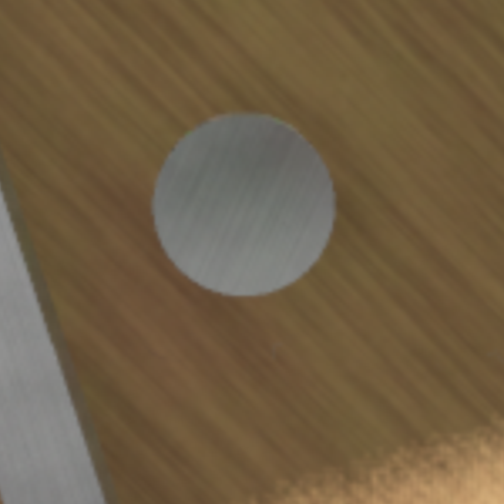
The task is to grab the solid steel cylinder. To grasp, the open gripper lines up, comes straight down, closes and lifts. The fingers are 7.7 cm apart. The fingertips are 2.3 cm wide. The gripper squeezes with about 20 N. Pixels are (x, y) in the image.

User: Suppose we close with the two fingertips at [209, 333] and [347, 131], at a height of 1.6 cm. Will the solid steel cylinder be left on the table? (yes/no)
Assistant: no
